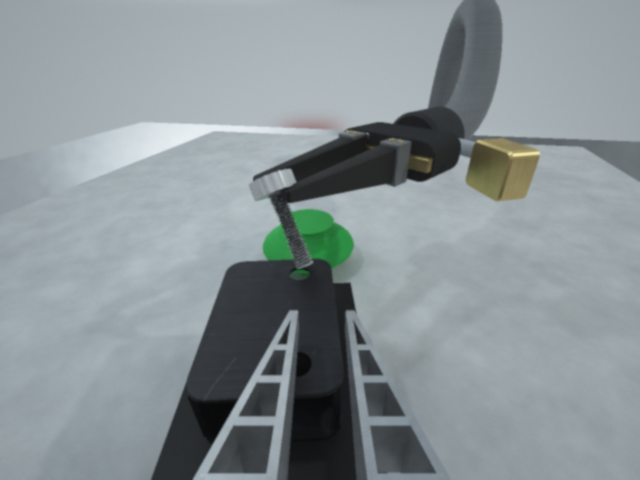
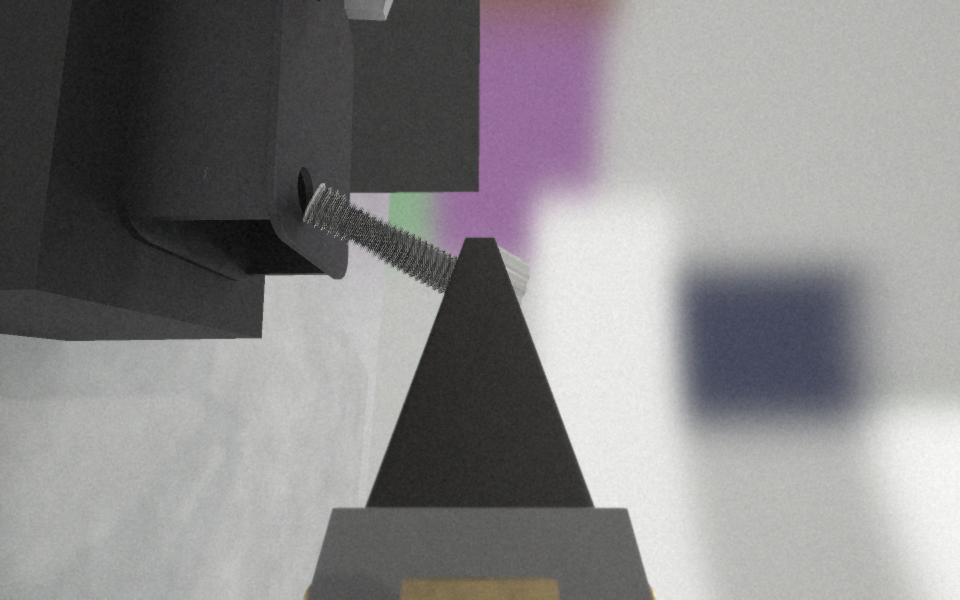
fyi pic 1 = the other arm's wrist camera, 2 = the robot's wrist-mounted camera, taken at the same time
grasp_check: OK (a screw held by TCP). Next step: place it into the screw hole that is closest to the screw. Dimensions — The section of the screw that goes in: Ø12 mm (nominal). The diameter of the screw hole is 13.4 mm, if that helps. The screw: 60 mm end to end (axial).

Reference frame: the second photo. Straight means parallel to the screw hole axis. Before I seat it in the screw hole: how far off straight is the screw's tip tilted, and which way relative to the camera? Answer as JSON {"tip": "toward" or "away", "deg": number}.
{"tip": "toward", "deg": 10.4}

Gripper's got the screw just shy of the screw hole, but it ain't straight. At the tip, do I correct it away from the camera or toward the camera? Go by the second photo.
Away

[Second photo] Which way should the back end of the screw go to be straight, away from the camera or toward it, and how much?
Toward the camera, 10.4 degrees.

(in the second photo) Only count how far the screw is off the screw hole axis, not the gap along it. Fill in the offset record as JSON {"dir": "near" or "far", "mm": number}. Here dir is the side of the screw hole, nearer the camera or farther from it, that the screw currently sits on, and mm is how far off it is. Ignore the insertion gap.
{"dir": "near", "mm": 4.9}

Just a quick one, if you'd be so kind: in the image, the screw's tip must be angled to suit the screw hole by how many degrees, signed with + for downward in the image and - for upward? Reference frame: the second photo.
+30.6°

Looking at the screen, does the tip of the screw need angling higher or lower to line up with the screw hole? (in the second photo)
Lower

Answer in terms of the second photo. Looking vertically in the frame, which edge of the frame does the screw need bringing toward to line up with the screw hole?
The top edge

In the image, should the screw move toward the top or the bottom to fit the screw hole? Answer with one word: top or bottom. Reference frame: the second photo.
top

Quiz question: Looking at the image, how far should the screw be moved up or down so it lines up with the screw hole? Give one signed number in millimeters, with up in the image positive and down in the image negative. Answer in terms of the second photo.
+2.4 mm
